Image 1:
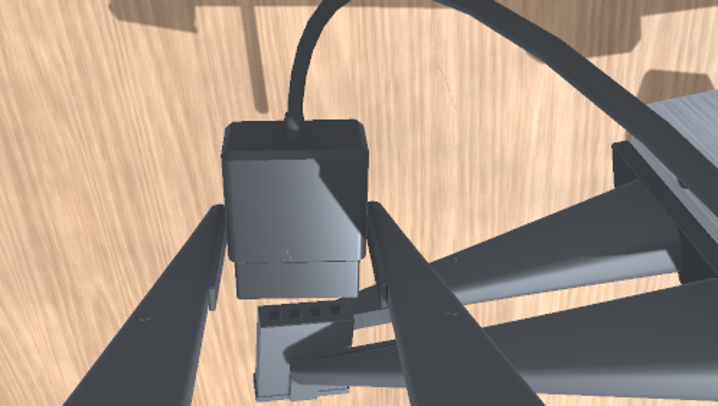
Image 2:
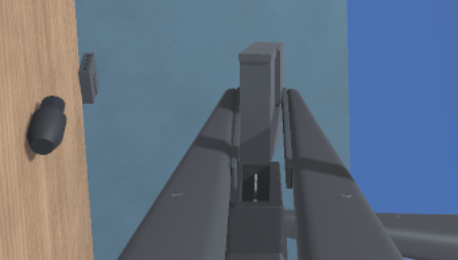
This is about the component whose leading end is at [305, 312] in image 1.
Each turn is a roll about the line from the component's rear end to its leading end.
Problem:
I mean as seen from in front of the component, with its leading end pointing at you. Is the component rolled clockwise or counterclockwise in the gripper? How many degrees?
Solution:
counterclockwise, 8.5°
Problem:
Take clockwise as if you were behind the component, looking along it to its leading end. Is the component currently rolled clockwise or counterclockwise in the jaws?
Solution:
clockwise
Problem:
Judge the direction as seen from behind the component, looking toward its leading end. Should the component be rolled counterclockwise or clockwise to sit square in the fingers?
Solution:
counterclockwise
